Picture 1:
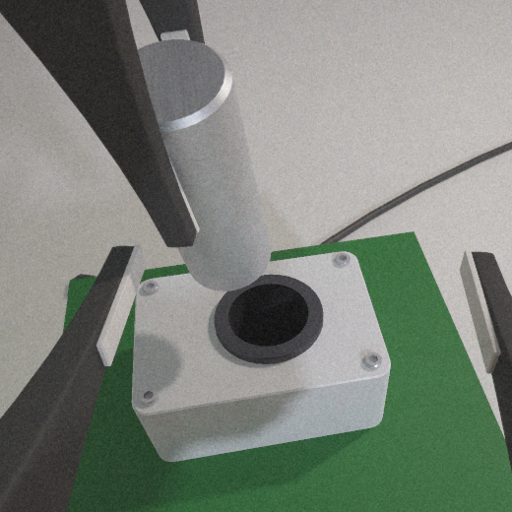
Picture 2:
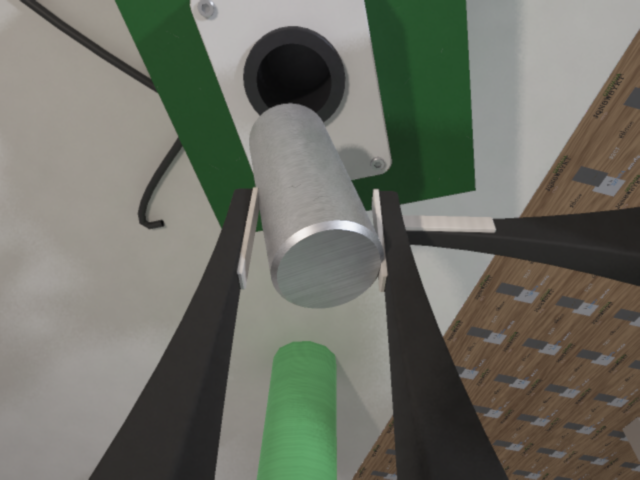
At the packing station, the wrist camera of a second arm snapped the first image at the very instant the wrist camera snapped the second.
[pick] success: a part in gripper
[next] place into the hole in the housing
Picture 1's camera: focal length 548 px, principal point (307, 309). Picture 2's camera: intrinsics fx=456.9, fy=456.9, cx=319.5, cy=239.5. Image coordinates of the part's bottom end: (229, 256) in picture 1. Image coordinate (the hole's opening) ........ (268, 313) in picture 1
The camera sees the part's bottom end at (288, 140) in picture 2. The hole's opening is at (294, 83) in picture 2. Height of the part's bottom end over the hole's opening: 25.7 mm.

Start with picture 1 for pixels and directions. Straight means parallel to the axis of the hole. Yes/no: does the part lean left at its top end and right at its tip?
yes

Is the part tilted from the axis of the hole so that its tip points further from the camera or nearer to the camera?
further

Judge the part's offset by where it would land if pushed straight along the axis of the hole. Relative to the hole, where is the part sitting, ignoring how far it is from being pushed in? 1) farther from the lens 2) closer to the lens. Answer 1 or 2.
1

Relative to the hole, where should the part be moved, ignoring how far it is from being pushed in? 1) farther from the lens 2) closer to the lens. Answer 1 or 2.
2

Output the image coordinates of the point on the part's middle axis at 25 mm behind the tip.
(210, 202)

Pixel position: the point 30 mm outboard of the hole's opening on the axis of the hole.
(259, 247)

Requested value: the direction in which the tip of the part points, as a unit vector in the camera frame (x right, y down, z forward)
[0.06, 0.45, 0.89]

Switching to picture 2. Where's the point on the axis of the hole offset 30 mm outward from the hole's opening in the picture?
(286, 117)

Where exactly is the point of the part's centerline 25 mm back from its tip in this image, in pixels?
(300, 180)

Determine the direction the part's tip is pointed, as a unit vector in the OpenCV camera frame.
[-0.19, -0.61, 0.77]

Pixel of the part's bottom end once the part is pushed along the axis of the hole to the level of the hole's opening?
(293, 109)

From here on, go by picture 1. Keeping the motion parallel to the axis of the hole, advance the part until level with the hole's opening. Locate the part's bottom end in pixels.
(240, 311)
